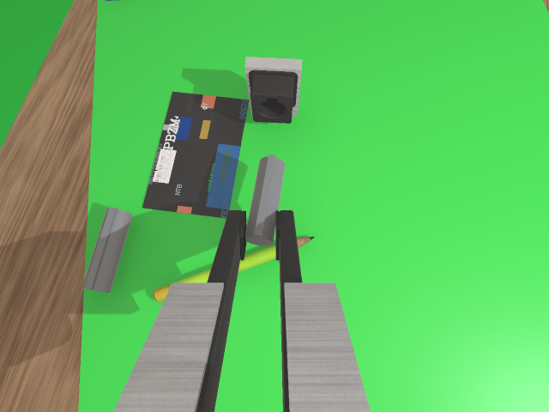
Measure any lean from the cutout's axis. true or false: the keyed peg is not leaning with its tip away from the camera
false
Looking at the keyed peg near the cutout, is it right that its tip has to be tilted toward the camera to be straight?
Yes
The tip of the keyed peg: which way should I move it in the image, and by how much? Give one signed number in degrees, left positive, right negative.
5.1°
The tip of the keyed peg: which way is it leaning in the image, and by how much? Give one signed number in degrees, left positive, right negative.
-5.1°
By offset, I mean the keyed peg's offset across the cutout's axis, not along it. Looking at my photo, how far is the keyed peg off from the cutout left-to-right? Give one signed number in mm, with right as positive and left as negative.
+2.6 mm
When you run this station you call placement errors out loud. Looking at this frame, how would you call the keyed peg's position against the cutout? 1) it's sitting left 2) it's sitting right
2
